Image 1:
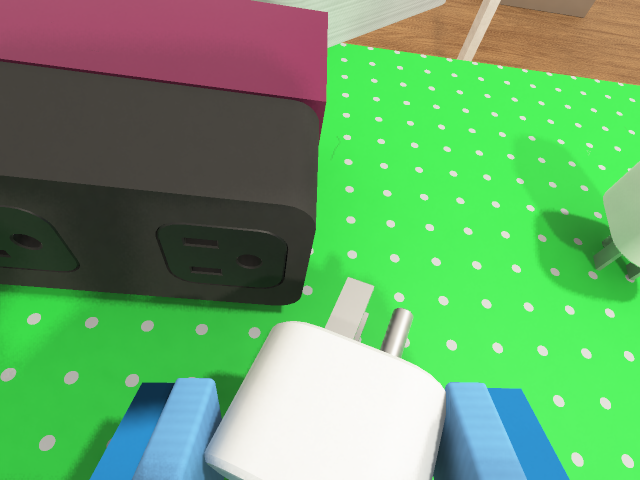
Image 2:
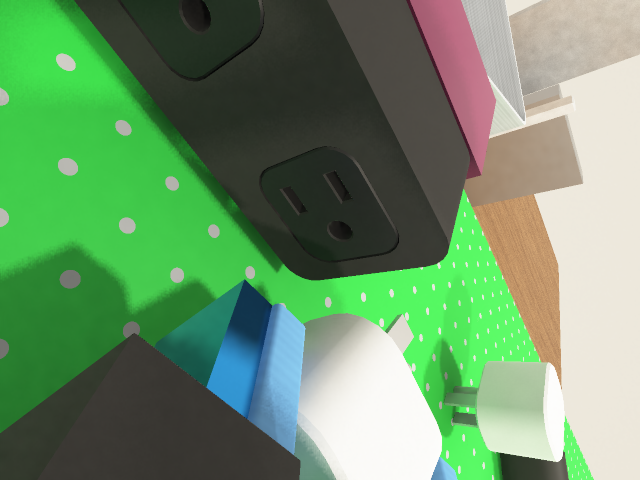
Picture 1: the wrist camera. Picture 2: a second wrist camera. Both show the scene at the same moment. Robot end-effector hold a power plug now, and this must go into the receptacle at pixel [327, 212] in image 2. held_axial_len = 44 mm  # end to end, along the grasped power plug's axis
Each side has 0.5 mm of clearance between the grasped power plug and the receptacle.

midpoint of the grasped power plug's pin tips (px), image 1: (379, 303)

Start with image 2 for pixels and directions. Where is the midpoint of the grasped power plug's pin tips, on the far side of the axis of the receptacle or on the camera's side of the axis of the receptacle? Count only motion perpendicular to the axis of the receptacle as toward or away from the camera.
far side

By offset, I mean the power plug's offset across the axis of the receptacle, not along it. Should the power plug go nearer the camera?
Yes
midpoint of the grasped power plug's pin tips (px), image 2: (393, 347)
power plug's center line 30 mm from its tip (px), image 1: (332, 430)
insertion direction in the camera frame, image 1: [0.02, -0.82, 0.57]
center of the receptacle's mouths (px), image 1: (225, 259)

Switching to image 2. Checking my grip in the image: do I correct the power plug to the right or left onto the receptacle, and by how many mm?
Left, 26.8 mm

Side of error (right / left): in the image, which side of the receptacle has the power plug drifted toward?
Right

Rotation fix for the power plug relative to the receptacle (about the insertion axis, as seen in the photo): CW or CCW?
CW
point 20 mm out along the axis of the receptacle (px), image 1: (210, 339)
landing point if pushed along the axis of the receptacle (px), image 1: (377, 270)
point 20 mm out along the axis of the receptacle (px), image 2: (289, 276)

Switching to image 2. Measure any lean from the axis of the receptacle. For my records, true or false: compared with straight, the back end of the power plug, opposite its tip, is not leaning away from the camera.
True

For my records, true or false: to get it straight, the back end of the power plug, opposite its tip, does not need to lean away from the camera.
False
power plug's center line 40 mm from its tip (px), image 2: (303, 474)
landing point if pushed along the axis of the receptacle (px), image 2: (402, 318)
